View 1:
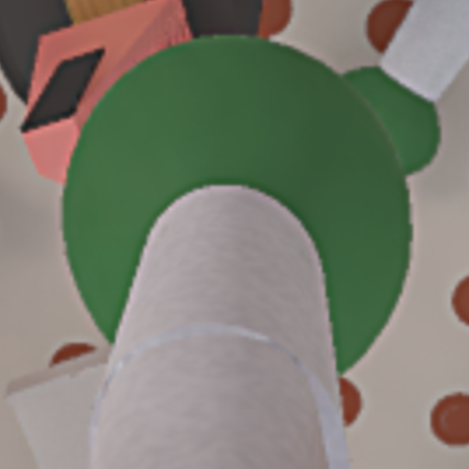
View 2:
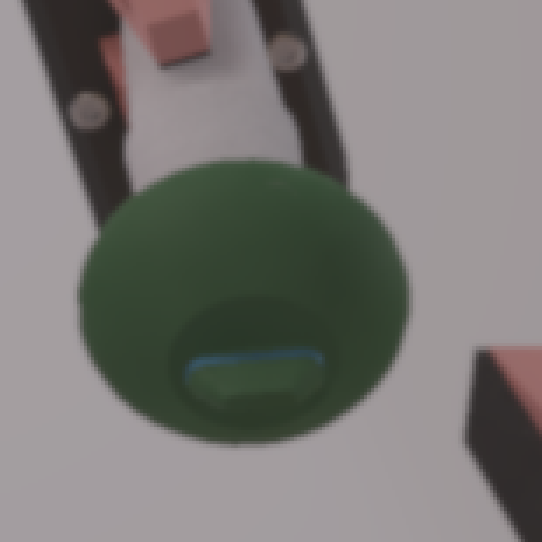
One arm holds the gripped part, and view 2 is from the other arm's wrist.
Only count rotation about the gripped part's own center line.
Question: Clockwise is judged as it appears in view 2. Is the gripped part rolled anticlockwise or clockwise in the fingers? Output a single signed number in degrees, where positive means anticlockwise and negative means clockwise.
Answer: -10.4

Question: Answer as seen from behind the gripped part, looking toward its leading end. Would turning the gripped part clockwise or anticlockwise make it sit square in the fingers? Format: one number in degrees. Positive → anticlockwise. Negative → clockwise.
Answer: -10.4

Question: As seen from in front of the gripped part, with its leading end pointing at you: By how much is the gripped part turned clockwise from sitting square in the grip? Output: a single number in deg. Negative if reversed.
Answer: 10.4

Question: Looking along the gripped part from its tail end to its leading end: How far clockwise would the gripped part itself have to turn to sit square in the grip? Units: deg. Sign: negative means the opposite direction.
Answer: 10.4
